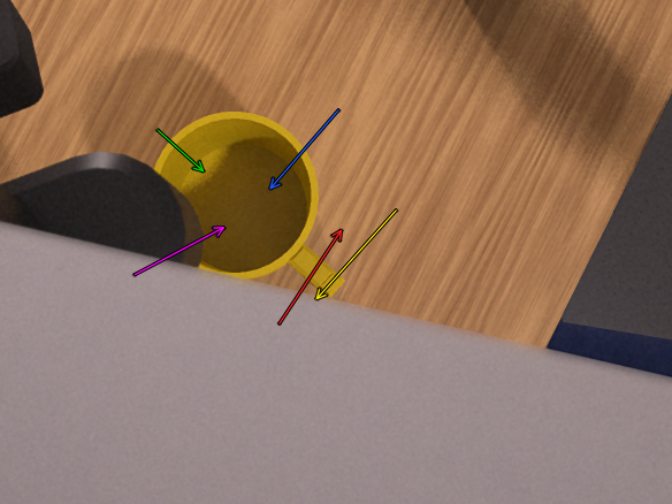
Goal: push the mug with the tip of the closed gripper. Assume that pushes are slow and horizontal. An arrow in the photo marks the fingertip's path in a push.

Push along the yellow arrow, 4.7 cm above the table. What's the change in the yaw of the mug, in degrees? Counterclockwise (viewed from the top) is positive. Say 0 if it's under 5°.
-18
